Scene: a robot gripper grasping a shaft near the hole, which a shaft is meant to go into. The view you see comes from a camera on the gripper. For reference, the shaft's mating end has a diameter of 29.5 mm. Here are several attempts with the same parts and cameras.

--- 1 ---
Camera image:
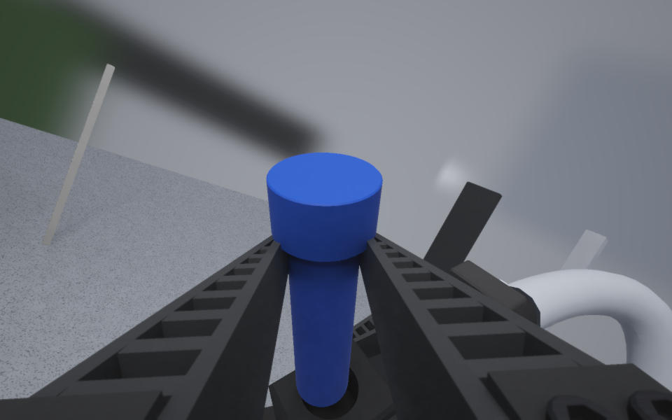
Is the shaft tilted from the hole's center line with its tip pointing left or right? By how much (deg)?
left, 2°
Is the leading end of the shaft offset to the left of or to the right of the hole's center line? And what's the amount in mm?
left, 4 mm

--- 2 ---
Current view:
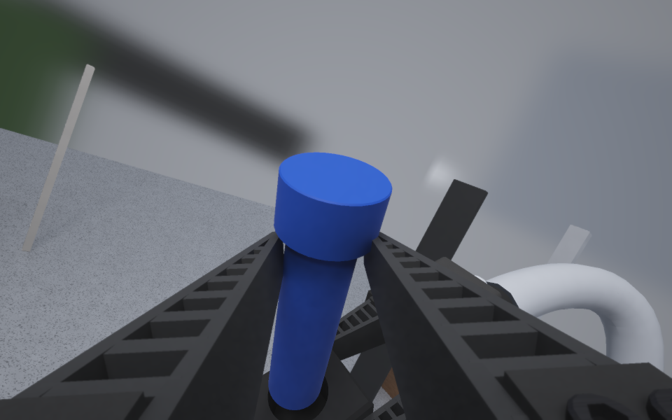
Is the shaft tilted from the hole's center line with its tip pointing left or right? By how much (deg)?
left, 11°
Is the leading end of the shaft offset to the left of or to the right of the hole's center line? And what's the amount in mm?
left, 1 mm

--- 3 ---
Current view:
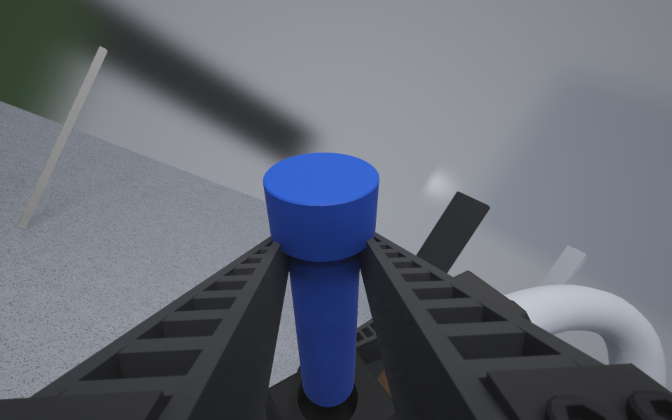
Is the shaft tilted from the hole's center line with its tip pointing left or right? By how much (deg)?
right, 4°
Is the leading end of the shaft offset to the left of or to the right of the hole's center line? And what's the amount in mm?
left, 1 mm
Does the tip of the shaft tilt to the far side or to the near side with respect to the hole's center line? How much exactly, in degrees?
far side, 1°

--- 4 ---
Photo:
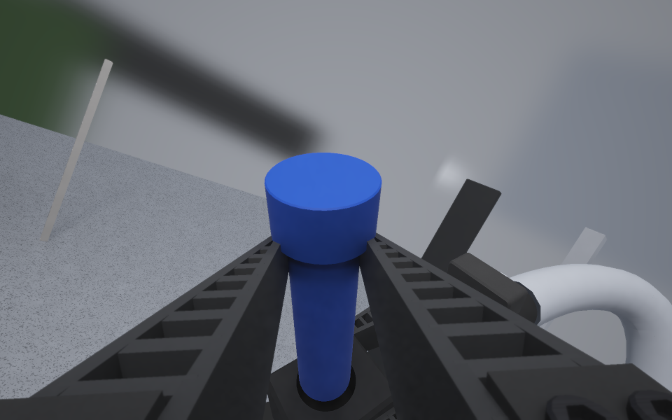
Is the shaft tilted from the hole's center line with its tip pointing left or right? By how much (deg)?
left, 1°
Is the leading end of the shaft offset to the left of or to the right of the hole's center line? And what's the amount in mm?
left, 1 mm
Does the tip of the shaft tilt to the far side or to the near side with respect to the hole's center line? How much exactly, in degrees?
far side, 2°

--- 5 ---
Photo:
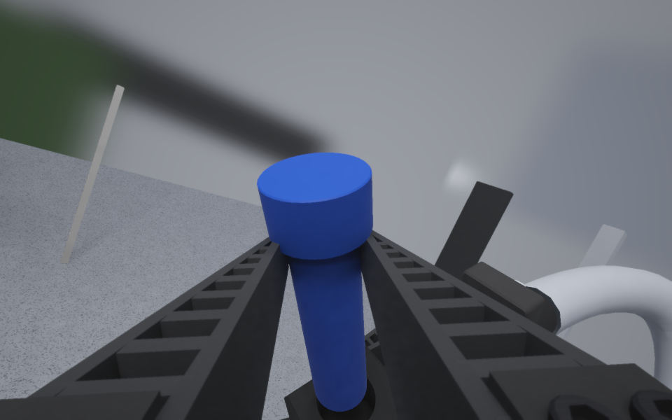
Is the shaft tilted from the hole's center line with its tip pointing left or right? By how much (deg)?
right, 1°
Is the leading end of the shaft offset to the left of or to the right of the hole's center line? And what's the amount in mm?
left, 2 mm
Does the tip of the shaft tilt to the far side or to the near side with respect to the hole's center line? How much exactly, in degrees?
0°
